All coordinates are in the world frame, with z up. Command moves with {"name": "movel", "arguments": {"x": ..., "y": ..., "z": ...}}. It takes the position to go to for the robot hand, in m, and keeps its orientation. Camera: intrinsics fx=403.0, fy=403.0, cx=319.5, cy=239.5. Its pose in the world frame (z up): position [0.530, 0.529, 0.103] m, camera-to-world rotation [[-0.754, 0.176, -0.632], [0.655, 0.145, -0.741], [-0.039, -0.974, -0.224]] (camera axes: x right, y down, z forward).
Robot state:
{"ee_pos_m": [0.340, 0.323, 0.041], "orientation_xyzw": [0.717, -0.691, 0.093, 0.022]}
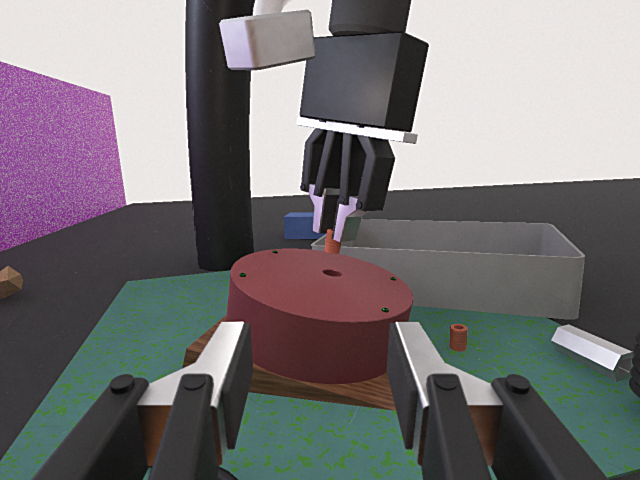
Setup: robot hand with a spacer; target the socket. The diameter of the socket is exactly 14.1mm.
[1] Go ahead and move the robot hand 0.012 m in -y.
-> {"name": "movel", "arguments": {"x": 0.340, "y": 0.311, "z": 0.041}}
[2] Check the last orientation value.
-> [0.717, -0.691, 0.093, 0.022]
